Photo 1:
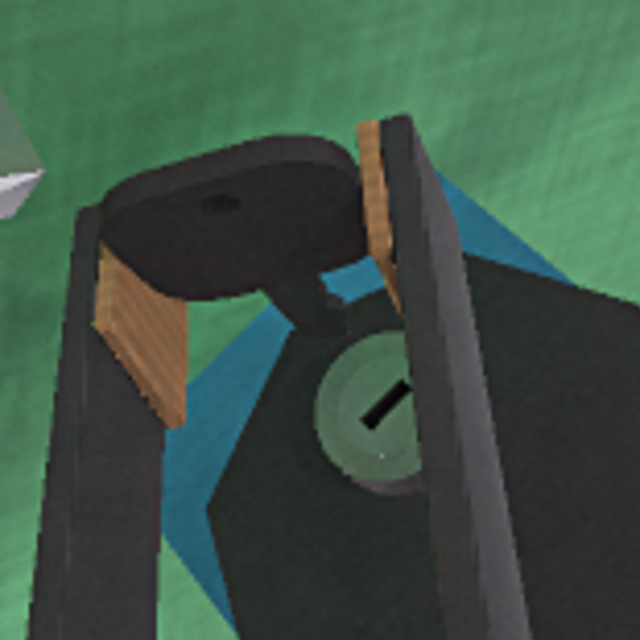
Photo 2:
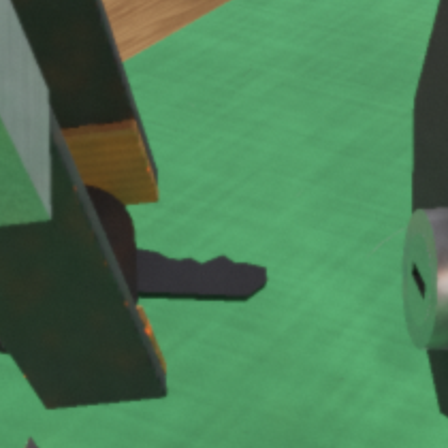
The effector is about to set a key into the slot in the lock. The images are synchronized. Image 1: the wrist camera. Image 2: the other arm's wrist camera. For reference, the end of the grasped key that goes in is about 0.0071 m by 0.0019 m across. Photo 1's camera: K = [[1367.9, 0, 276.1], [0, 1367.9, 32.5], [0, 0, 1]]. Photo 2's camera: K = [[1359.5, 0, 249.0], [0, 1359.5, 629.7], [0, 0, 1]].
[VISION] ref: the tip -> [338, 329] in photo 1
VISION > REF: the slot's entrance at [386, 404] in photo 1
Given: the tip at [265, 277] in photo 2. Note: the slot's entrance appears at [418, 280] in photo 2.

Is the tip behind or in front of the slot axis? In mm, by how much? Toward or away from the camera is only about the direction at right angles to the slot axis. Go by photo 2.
Behind, 1 mm
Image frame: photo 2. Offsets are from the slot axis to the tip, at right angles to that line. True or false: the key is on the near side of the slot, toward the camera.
False
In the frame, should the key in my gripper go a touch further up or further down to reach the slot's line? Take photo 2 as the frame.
down
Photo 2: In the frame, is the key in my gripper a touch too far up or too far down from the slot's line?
up
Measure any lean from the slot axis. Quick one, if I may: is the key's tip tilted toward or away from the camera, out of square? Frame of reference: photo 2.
Away
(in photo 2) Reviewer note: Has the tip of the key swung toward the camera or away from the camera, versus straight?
The tip has swung 2° away from the camera.
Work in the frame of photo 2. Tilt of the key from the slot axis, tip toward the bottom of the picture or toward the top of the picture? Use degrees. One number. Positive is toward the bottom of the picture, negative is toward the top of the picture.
5
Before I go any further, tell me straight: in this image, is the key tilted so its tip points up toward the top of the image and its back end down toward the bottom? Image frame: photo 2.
No
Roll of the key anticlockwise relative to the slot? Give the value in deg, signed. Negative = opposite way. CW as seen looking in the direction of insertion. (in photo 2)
-33
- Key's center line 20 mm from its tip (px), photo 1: [283, 265]
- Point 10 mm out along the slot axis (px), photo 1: [360, 376]
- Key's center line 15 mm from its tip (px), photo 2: [161, 272]
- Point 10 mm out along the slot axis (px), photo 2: [351, 283]
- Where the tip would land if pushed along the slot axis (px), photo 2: [416, 271]
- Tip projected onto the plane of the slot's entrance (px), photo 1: [398, 396]
